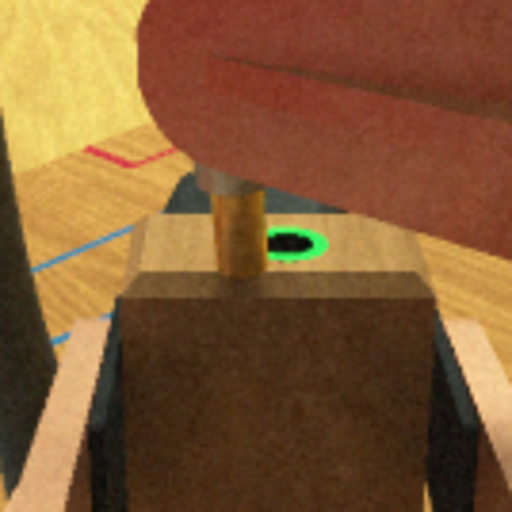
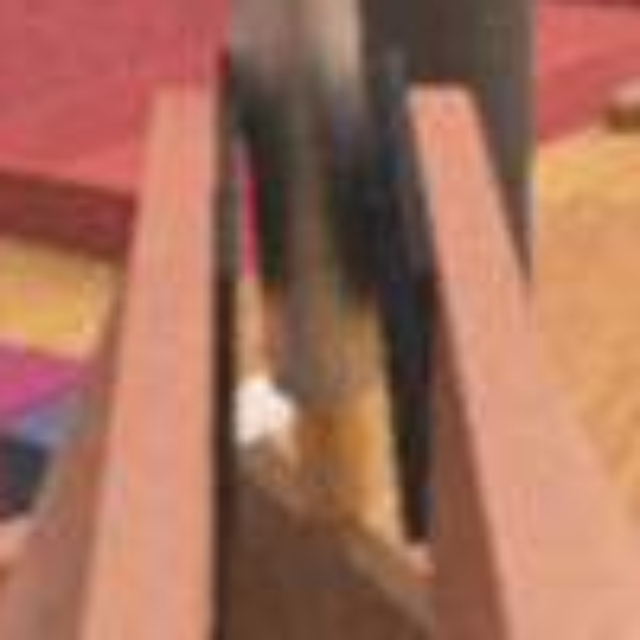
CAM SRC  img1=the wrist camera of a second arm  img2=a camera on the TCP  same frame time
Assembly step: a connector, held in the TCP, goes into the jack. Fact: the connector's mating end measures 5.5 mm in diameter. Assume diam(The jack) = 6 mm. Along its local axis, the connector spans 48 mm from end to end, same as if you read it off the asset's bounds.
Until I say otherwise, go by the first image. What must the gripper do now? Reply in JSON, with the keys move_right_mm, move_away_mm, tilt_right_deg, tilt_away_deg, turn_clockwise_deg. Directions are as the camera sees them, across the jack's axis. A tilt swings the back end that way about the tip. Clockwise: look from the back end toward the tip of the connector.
{"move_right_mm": 4.7, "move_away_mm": 8.2, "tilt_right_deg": 4, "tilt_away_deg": 4, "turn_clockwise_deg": 0}
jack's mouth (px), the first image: x=286, y=244
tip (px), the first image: x=243, y=272
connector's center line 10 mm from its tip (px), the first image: x=237, y=186
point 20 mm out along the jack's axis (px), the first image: x=289, y=69
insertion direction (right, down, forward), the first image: [0.00, 0.93, 0.38]
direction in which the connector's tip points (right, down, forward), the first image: [0.07, 0.90, 0.44]
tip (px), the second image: x=339, y=505
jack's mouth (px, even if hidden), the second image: x=467, y=504
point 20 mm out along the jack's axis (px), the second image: x=477, y=262
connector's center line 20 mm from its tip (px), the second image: x=315, y=260
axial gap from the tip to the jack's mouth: 0.3 mm
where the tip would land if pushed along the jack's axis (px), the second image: x=339, y=508
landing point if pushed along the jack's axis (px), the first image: x=243, y=275

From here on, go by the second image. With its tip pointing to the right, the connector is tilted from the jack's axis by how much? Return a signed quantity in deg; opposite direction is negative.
6
